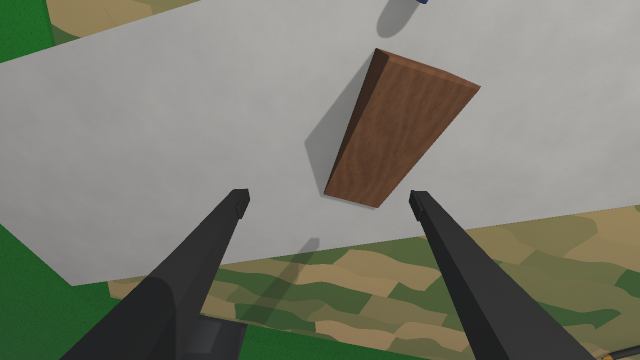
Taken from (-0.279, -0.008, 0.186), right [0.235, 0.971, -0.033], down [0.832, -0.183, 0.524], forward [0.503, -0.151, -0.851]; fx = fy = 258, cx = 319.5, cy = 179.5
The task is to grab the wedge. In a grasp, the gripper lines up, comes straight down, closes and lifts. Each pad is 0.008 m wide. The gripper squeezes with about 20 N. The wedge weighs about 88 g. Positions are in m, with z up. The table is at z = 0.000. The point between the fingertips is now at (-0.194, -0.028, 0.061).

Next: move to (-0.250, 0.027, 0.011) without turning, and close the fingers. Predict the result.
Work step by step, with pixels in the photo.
Open fingertips: (319, 59) and (474, 58)
Their height above the table: 0.011 m
Way in: clear.
The fingers overlap it by 0.035 m from their tips.
They meet a corner or a slope.
That's too steep for friction to hold.
Answer: It slips out as the fingers close.

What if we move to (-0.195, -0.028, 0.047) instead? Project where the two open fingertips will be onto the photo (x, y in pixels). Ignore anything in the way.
(254, 179) and (403, 181)

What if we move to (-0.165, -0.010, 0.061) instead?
(292, 225) and (441, 227)

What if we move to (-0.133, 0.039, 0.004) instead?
(364, 199) and (476, 200)

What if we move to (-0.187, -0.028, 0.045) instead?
(260, 189) and (403, 190)

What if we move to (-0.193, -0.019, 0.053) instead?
(266, 185) and (420, 187)

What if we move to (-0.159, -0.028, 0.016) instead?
(280, 196) and (397, 198)

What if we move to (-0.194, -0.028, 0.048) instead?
(255, 181) and (403, 183)
